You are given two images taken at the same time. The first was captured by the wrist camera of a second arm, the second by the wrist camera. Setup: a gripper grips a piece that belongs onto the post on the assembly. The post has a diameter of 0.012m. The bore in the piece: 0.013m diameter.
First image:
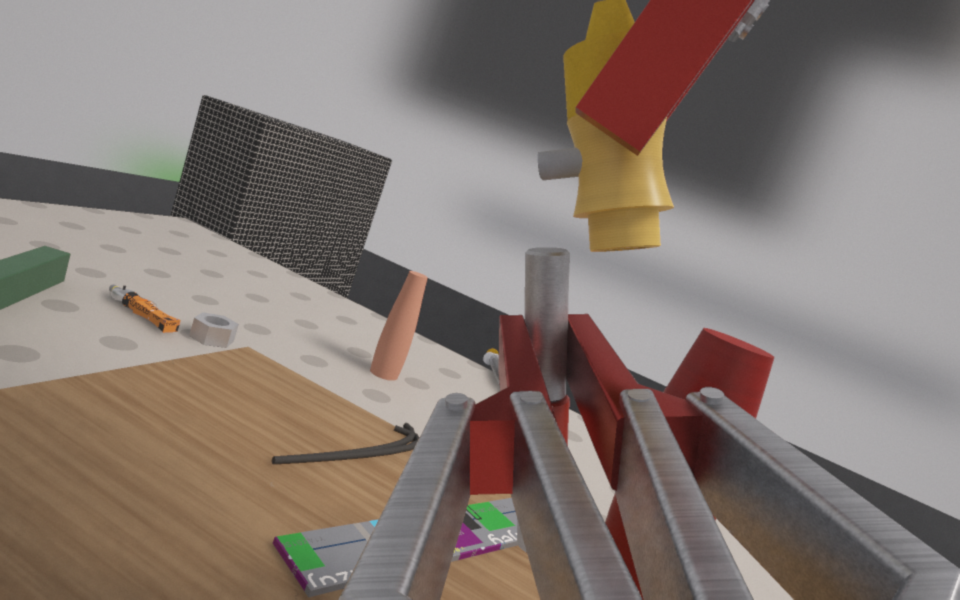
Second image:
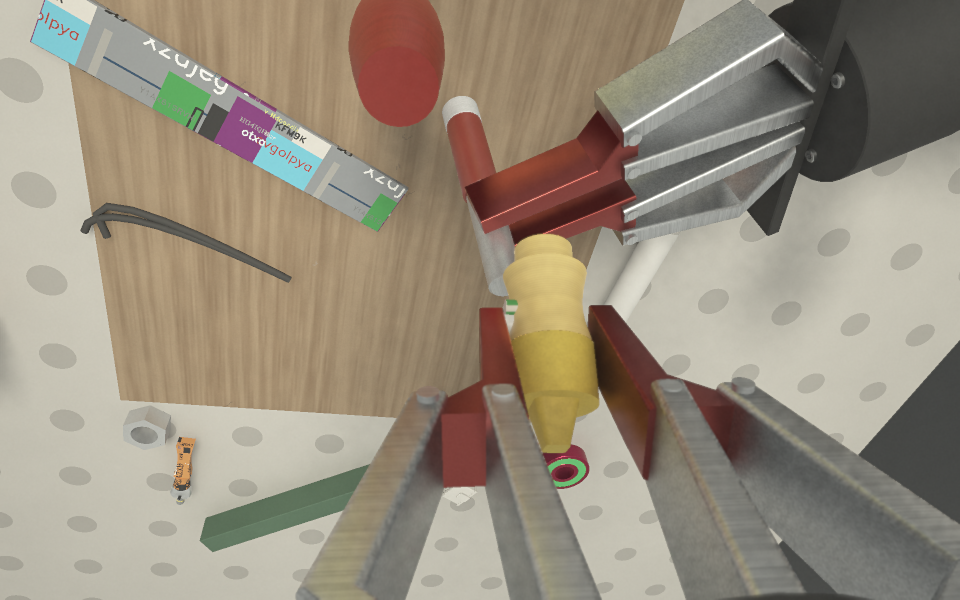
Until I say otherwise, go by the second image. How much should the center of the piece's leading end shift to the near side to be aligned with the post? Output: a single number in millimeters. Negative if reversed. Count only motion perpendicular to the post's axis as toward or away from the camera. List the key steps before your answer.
The second image: leading end at x=542, y=249, post at x=507, y=286
The first image: leading end at x=624, y=249, post at x=547, y=249
Let g be the gap along the axis, d the offset away from the second image's camera, and s the offset to the right in the second image
s ≈ 13.9 mm
In the second image it looks -8.0 mm out along the axis: 0.83 g + 0.55 d - 0.02 s = -8.0
In the first image it looks 19.2 mm across the axis (right is positive): -0.98 d + 0.2 s = 19.2
Solving: g = 1.8 mm, d = -16.8 mm
=> -16.8

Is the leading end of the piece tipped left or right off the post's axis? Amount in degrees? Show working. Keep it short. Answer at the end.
Leading end at x=542, y=249
50 mm back along its center line: x=553, y=409
If it were straight, that would be at x=590, y=399
The difference has a component of 38.5 px left
At about 3.86 px/mm, that's 38.5 / 3.86 = 10.0 mm
Its tail end leans asin(10.0 / 50) = 12° that way, so its leading end points right
=> 12° right

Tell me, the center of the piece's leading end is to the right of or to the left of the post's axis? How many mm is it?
13.9 mm right

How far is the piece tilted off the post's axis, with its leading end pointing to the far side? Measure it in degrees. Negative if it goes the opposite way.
-3

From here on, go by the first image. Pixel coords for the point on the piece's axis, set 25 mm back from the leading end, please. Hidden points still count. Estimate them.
x=618, y=148

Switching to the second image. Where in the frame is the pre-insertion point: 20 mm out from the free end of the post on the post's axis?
x=521, y=339

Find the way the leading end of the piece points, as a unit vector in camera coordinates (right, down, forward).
[0.00, -0.88, 0.48]

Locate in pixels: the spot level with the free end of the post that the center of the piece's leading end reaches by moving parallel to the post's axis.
x=541, y=245

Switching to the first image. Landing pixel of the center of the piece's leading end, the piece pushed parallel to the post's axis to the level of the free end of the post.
x=624, y=256

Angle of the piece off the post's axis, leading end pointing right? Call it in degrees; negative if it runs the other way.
+6

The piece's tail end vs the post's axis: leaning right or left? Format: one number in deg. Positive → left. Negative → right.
+6
